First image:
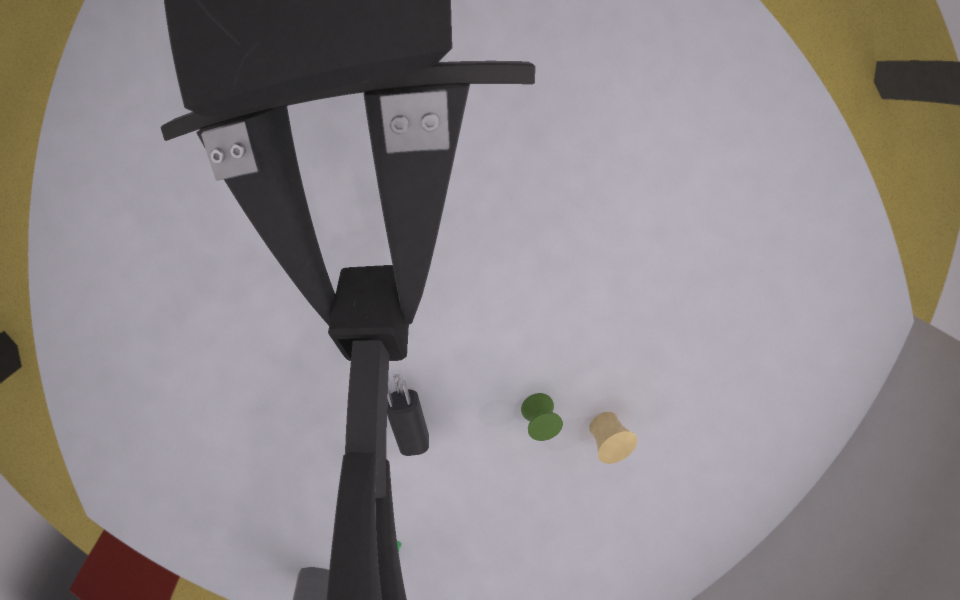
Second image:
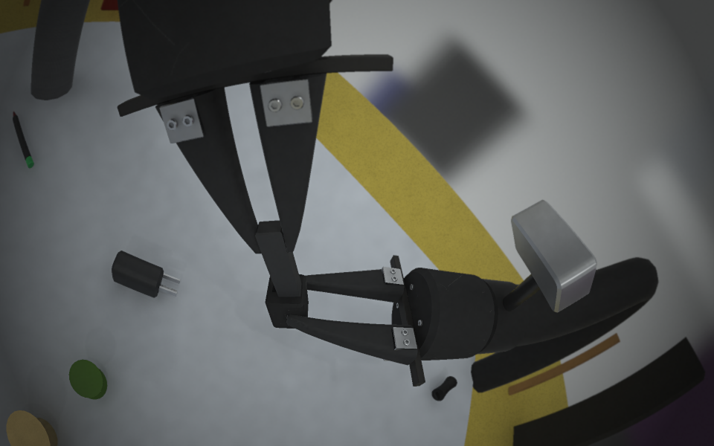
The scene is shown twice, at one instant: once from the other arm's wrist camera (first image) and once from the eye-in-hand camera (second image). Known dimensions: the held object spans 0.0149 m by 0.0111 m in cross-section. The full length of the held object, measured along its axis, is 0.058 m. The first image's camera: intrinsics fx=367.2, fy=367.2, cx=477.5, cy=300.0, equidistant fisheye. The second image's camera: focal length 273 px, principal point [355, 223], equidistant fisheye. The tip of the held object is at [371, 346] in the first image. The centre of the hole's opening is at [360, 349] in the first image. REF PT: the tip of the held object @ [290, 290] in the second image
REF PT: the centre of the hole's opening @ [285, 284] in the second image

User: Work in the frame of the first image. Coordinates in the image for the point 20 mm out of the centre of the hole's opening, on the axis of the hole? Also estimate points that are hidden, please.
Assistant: [355, 395]

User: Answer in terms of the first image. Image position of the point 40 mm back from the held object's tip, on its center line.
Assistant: [366, 448]

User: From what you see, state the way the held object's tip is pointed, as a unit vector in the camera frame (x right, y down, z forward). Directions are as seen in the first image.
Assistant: [-0.05, -0.87, 0.48]

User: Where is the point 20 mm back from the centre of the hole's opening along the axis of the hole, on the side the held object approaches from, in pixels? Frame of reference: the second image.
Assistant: [282, 265]

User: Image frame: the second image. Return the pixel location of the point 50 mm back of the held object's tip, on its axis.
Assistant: [272, 237]

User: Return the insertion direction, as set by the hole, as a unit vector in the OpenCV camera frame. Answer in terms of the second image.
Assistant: [-0.07, 0.76, 0.64]

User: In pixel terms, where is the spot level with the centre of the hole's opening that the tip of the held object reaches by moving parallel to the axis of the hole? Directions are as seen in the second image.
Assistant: [290, 291]

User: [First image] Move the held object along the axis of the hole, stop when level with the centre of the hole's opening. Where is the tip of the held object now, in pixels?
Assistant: [372, 344]

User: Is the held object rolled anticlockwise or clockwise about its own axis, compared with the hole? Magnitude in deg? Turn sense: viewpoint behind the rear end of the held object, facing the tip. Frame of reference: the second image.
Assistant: 0 degrees

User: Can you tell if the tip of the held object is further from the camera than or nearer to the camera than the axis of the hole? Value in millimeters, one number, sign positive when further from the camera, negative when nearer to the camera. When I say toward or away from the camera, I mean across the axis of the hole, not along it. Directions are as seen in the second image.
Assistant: -6.8

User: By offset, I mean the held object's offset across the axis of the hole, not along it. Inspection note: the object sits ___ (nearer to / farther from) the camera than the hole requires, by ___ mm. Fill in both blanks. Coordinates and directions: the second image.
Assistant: Nearer to, 6.8 mm
